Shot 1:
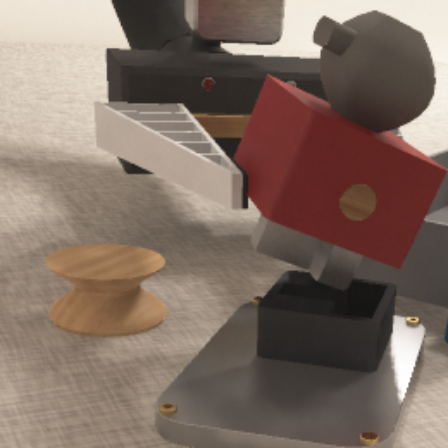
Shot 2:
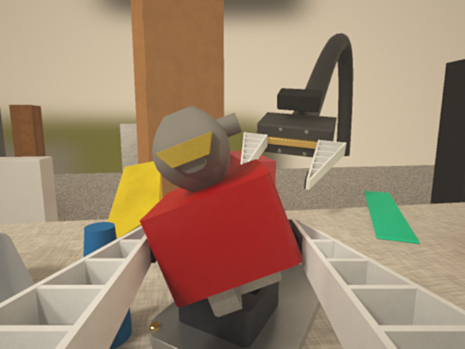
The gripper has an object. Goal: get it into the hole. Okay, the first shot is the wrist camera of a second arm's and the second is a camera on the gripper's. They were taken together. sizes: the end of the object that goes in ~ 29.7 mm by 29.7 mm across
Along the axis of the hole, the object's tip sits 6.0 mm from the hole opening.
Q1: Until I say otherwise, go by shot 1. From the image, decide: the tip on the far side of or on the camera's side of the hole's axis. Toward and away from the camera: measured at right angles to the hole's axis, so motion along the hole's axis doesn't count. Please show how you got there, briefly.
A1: Shot 1: tip at (293, 261), hole at (330, 294)
Shot 2: tip at (249, 286), hole at (230, 280)
Let g be the gap along the axis, d the offset away from shot 1's camera, and s the offset to the right in shot 1
s ≈ -12.5 mm
In shot 1 it looks 9.9 mm out along the axis: 0.94 g + 0.33 d + 0.01 s = 9.9
In shot 2 it looks -2.6 mm out along the axis: 0.87 g - 0.47 d + 0.14 s = -2.6
Solving: g = 6.1 mm, d = 13.1 mm
Final answer: Far side
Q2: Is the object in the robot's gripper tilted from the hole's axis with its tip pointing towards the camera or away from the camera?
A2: Towards
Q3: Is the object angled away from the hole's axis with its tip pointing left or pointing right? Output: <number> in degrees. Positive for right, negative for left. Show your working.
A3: Tip at (293, 261)
50 mm back along its center line: (356, 116)
If it were straight, that would be at (299, 102)
The difference has a component of 58.1 px right
At about 3.27 px/mm, that's 58.1 / 3.27 = 17.8 mm
Its upper end leans asin(17.8 / 50) = 21° that way, so its tip points left
Final answer: -21
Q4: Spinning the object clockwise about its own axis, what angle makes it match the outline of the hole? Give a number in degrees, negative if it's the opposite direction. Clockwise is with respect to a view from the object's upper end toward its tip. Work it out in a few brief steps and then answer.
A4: Across its tip, its midline runs from (254, 247) to (330, 274)
Matched to the hole, that would run from (254, 242) to (332, 280)
So it's rolled about 30° counterclockwise
Final answer: +30
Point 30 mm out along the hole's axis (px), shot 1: (336, 201)
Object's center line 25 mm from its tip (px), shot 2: (228, 235)
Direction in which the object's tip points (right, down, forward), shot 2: [0.36, 0.93, 0.11]
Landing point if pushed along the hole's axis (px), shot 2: (249, 299)
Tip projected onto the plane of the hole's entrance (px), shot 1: (292, 279)
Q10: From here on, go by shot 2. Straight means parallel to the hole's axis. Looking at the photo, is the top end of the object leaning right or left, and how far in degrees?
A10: Left, 21°
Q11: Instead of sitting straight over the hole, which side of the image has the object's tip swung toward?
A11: Right
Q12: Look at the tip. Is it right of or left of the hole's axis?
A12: Right
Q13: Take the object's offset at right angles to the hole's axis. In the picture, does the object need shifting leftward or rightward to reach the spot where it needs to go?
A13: It needs shifting leftward.
